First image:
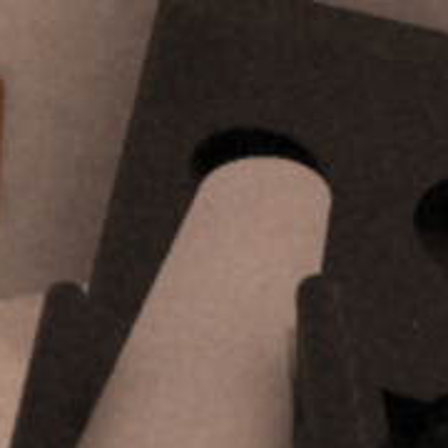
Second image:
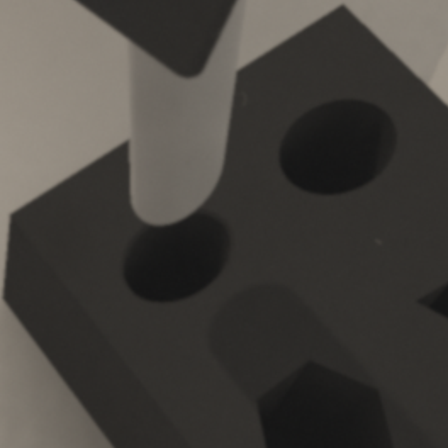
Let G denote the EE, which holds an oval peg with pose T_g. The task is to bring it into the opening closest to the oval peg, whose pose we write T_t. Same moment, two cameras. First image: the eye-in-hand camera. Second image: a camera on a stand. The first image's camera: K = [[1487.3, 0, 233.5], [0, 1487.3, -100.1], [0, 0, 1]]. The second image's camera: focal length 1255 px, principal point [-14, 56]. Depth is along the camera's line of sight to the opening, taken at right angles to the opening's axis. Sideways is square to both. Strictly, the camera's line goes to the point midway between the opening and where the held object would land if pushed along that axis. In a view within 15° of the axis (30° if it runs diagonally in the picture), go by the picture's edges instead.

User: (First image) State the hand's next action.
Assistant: Swing the oval peg's rear end 8 degrees to the right and 4 degrees away from the viewer, pivoting on its tip. Roll it 16 degrees clockwise, as seen from its rear end. Shift the oval peg 4.7 mm away from the viewer. Then slide it straight in.
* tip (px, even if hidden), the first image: [264, 197]
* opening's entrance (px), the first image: [256, 174]
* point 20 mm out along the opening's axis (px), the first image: [266, 213]
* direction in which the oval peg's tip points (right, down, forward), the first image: [0.10, -0.08, 0.99]
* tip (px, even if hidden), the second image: [177, 176]
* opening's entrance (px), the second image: [178, 255]
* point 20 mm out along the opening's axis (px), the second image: [196, 206]
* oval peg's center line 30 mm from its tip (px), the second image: [182, 99]
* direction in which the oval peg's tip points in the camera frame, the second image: [0.11, 0.46, 0.88]
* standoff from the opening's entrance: 26.4 mm
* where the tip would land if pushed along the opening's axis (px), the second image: [155, 242]
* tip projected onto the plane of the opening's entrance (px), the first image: [252, 147]
